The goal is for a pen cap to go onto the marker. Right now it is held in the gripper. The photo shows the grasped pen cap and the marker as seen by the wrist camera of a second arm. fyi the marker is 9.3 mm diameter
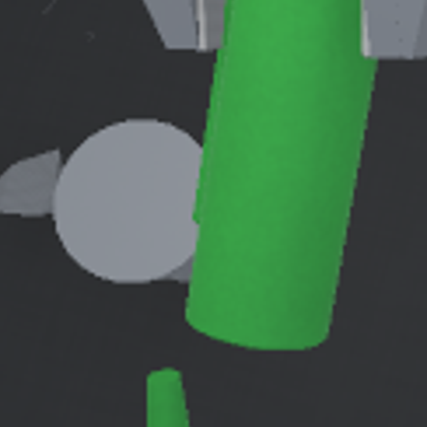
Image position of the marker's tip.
(163, 376)
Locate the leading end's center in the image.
(257, 326)
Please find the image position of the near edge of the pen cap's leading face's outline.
(262, 350)
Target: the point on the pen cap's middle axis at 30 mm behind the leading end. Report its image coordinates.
(309, 11)
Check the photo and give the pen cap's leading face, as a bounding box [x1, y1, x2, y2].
[185, 303, 326, 351]
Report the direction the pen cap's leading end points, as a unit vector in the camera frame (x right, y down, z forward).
[-0.19, 0.96, 0.19]
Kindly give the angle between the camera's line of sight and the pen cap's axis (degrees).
72°
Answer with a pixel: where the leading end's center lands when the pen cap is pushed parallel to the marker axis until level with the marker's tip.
(257, 341)
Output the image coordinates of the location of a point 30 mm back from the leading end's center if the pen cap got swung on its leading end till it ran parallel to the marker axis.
(240, 6)
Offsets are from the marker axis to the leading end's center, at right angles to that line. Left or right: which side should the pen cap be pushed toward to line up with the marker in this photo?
left
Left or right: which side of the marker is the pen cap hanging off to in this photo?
right
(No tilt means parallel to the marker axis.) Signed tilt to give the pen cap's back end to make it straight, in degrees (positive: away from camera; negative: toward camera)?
-4°
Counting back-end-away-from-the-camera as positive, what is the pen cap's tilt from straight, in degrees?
4 degrees
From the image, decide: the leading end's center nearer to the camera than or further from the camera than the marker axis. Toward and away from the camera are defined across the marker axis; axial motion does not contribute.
Further
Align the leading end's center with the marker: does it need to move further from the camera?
No
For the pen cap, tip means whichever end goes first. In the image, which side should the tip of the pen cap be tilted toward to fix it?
Right
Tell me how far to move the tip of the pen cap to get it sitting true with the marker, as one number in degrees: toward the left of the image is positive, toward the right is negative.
-12°
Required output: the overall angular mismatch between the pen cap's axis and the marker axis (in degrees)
13°
